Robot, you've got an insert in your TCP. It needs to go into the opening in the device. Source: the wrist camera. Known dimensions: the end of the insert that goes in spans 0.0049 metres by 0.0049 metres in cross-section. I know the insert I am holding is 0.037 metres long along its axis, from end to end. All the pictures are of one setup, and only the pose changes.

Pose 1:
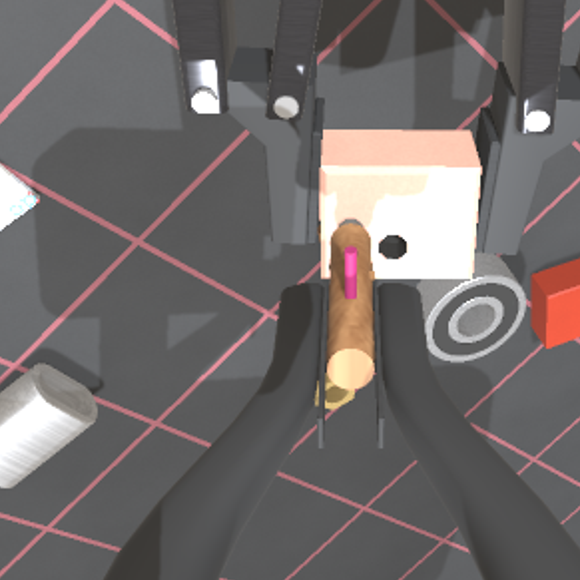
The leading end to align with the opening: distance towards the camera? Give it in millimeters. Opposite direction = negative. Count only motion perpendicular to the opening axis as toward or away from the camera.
-5.6

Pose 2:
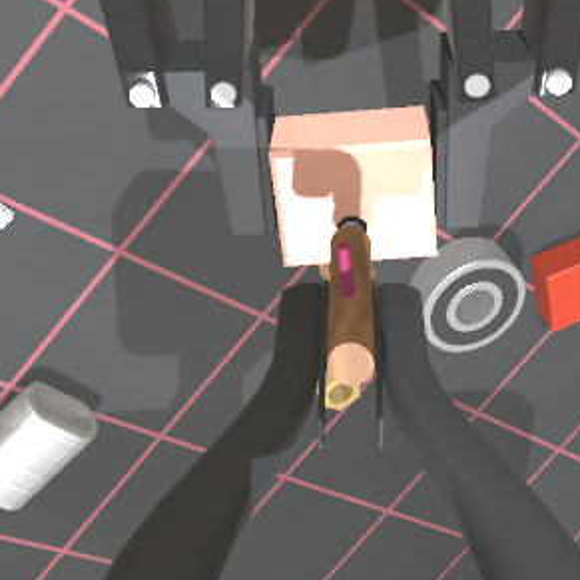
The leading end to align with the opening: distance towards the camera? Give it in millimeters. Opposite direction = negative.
0.2

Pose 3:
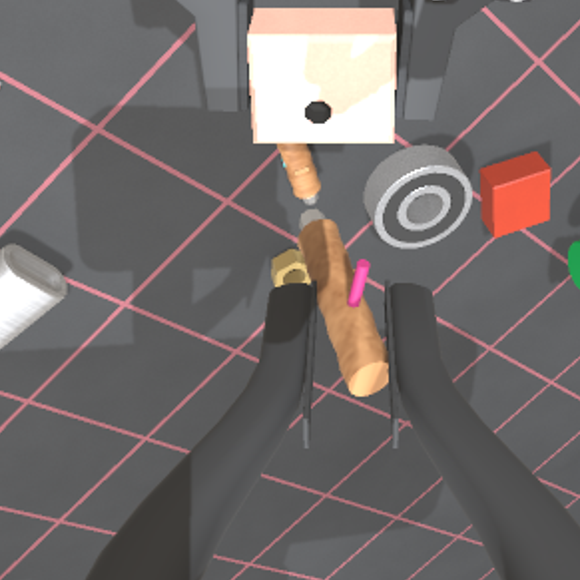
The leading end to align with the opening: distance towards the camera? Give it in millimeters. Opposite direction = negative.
9.6
